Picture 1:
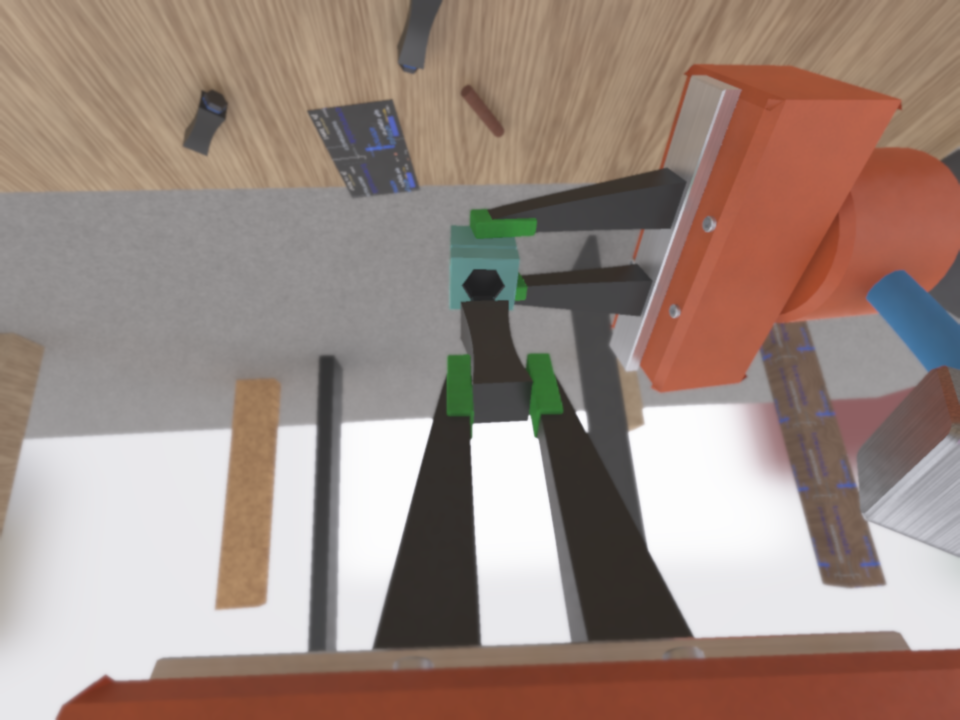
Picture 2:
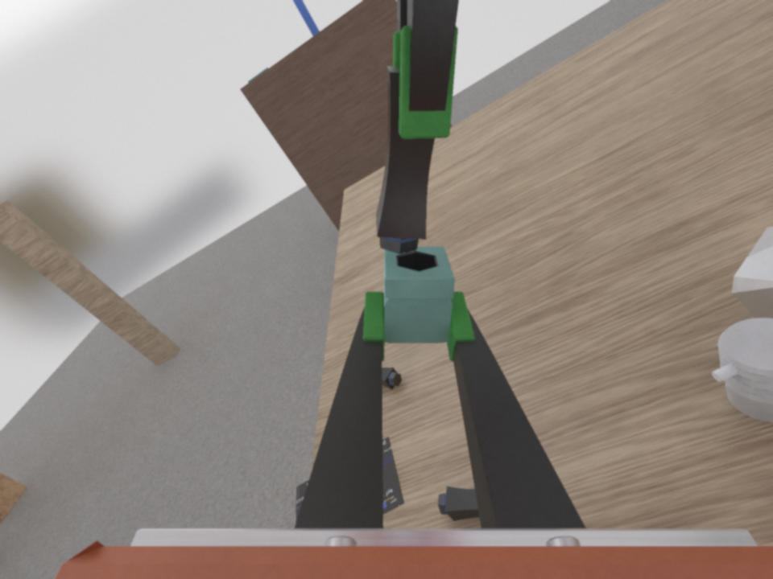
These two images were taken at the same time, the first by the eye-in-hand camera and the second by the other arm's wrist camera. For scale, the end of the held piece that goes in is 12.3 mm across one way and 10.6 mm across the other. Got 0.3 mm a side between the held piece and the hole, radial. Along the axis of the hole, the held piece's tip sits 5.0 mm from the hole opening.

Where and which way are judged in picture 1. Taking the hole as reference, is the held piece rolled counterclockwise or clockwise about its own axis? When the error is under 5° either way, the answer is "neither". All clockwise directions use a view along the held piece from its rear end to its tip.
neither

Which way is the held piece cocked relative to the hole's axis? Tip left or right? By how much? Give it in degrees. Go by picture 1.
3° left

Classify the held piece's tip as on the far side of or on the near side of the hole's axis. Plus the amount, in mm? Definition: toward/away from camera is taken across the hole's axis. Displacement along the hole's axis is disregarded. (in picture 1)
6 mm to the far side

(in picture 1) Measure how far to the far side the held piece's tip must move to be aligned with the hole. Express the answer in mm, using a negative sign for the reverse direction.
-6

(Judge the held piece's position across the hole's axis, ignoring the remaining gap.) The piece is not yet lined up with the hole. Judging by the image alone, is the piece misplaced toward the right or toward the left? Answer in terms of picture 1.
Toward the left

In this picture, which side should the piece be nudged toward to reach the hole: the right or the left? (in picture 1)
It should be nudged toward the right.

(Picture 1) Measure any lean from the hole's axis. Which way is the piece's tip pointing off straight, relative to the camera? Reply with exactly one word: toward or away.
away

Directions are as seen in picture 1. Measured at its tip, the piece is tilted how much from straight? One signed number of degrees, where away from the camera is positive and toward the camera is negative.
+4°

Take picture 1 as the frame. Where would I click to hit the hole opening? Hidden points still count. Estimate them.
(483, 285)

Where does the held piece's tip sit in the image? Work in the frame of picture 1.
(481, 310)

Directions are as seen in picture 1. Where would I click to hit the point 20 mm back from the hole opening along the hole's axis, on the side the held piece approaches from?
(487, 324)

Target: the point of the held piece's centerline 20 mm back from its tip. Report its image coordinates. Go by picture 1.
(489, 346)

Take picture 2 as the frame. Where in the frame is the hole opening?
(416, 260)

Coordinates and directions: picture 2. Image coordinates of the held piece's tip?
(397, 244)

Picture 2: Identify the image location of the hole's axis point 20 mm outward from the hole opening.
(420, 193)

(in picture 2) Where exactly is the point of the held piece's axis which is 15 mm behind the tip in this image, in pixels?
(403, 194)

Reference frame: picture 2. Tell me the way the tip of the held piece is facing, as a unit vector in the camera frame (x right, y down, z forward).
[-0.07, 0.83, 0.56]

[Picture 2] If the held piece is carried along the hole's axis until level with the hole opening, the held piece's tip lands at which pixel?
(397, 260)

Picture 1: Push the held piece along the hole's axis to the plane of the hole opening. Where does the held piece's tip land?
(481, 301)
